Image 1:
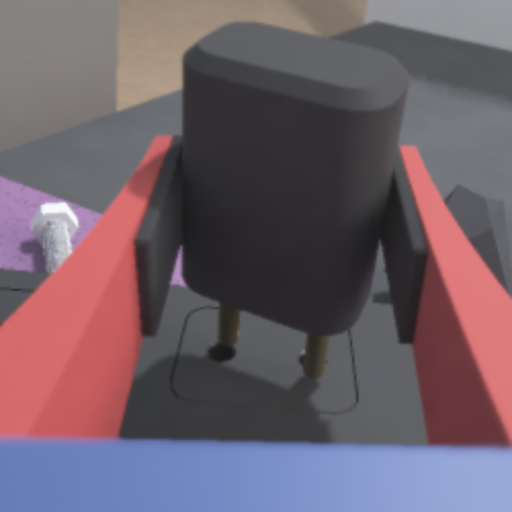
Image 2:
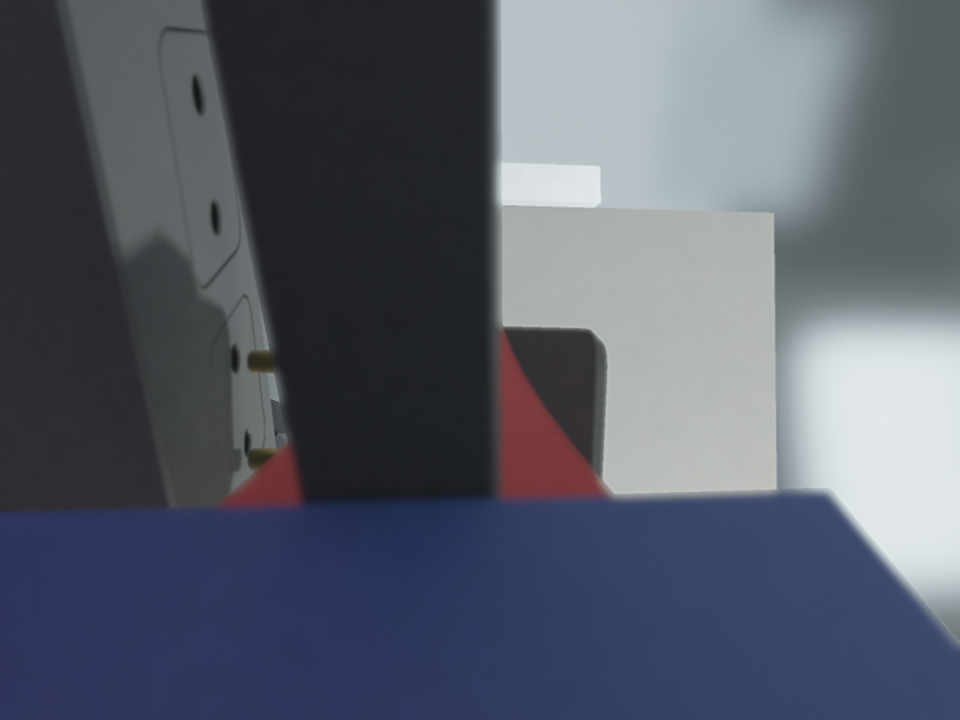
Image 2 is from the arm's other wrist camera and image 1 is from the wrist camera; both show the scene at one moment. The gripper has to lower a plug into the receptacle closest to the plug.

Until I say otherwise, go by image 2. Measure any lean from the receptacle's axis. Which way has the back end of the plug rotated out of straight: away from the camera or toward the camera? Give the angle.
Toward the camera, 7°

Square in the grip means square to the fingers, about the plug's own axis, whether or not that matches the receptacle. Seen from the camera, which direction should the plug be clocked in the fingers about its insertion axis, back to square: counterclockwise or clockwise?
counterclockwise

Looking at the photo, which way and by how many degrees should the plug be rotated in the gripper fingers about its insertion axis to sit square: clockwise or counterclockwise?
counterclockwise, 22°

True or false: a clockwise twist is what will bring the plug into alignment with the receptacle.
False

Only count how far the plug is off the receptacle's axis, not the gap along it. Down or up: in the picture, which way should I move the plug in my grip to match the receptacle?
up

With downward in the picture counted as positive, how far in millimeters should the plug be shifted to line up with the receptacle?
-1.6 mm

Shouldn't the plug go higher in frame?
Yes

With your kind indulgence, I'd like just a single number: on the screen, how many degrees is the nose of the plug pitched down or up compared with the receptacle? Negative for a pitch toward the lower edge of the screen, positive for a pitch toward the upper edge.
+2°

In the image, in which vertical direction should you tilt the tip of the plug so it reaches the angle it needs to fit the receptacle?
Down

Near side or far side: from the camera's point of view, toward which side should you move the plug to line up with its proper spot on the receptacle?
Far side

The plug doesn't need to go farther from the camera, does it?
Yes, it does.

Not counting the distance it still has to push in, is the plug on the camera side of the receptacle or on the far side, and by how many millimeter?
On the camera side, 1.8 mm.
